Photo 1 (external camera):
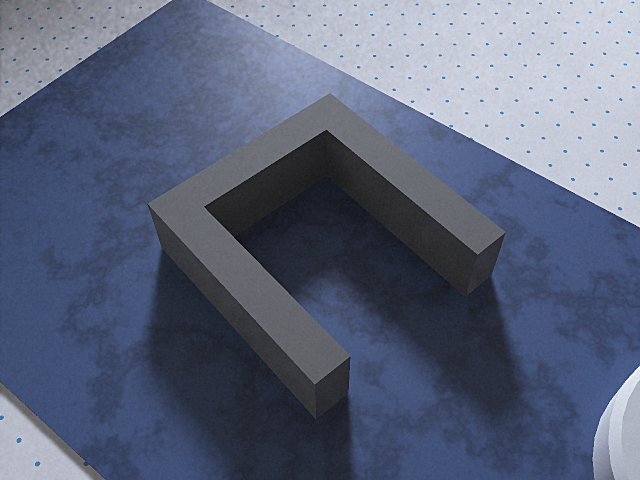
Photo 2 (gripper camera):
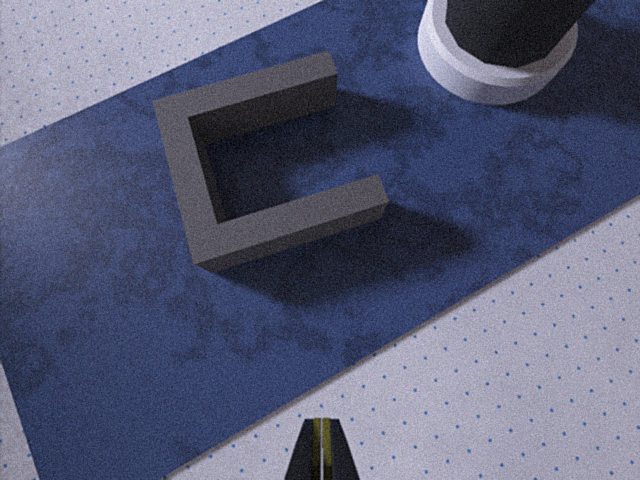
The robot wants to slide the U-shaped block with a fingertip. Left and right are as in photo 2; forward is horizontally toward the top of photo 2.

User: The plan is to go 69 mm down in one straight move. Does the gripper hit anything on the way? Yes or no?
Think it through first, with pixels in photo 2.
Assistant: Path of the gripper's tip: (321, 426) to (321, 385)
Height above the table: 83 mm to 14 mm
Nothing is in the way.
Answer: No
